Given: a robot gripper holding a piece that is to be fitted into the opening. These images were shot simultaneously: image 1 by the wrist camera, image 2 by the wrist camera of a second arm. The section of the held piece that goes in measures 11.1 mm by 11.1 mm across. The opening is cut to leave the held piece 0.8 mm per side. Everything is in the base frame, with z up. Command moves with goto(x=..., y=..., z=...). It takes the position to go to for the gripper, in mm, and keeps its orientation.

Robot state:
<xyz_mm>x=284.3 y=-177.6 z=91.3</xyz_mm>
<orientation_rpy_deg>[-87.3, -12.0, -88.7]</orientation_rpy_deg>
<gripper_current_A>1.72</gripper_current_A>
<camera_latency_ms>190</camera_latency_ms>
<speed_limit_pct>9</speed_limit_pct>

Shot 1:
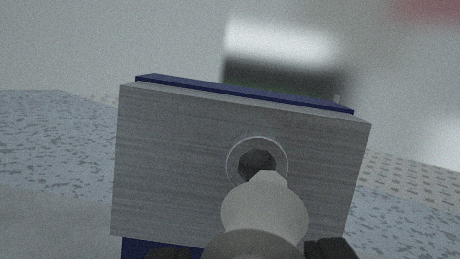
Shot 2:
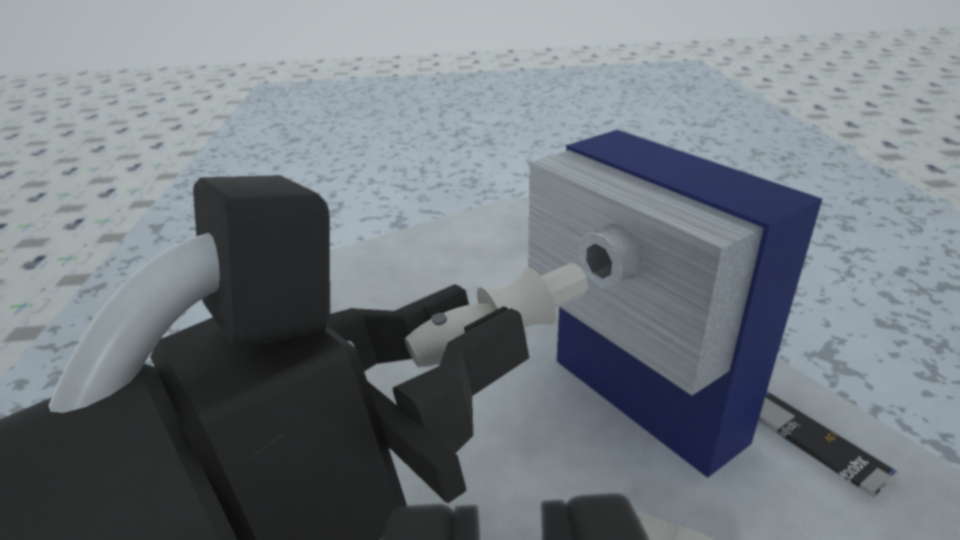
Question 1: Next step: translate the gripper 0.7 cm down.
goto(x=284.3, y=-177.6, z=84.3)
